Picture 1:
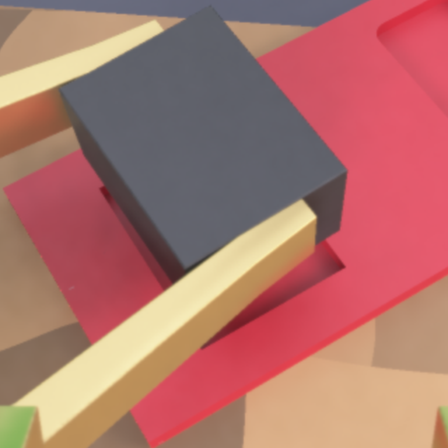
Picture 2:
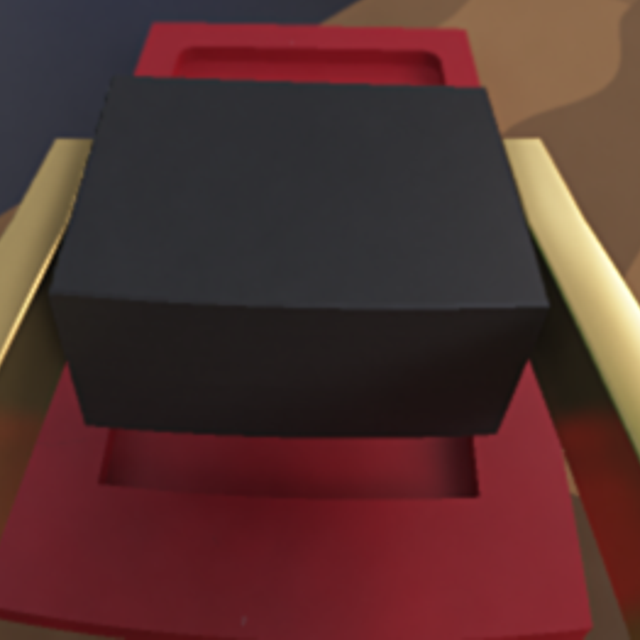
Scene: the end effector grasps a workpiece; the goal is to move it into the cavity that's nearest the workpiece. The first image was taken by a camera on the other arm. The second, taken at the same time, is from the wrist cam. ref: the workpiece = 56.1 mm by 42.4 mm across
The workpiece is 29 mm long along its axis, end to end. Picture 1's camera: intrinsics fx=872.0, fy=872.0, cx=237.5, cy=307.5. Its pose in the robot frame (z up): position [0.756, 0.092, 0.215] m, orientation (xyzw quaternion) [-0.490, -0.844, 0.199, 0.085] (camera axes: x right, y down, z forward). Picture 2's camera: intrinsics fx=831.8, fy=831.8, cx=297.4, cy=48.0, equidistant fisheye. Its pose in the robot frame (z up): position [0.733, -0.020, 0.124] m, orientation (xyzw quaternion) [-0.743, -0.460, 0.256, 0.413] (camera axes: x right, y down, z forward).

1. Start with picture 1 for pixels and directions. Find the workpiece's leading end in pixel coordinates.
x=208, y=192

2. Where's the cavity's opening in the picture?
x=218, y=226

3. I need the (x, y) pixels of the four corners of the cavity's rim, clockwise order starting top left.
x=98, y=188, x=233, y=117, x=346, y=267, x=201, y=350

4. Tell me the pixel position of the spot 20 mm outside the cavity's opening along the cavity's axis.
x=213, y=187

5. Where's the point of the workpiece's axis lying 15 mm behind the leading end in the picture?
x=203, y=161

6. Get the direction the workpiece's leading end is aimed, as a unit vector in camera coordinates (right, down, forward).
[0.05, 0.38, 0.92]

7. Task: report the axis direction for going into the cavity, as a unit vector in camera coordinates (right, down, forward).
[0.05, 0.42, 0.91]

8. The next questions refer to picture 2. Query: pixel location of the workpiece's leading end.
x=292, y=319

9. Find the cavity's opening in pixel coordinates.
x=293, y=381

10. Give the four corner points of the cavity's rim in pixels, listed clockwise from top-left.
x=143, y=277, x=454, y=286, x=480, y=497, x=97, y=484

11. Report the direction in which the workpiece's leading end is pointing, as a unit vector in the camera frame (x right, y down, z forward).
[-0.04, 0.84, 0.55]

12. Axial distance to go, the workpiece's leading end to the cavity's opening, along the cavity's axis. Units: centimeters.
1.9 cm

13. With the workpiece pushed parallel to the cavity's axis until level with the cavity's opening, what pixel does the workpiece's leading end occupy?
x=293, y=389

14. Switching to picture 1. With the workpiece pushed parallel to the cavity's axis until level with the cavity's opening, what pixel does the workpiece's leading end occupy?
x=214, y=229

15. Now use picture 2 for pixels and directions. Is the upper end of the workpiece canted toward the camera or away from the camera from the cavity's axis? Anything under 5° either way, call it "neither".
neither

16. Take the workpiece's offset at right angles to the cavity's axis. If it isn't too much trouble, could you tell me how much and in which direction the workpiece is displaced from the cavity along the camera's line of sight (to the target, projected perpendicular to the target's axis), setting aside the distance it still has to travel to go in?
2 mm toward the camera

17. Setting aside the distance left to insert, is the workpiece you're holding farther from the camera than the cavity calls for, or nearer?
Nearer

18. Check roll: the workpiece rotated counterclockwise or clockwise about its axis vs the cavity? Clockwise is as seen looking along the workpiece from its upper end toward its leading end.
Counterclockwise

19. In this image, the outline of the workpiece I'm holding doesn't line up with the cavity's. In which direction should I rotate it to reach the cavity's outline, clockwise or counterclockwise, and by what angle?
Clockwise, 2°.

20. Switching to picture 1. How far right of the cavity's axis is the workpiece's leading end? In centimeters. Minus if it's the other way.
-0.1

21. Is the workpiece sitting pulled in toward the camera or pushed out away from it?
Pulled in toward the camera, 1 mm.

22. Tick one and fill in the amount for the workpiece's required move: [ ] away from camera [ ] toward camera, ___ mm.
Away from camera, 1 mm
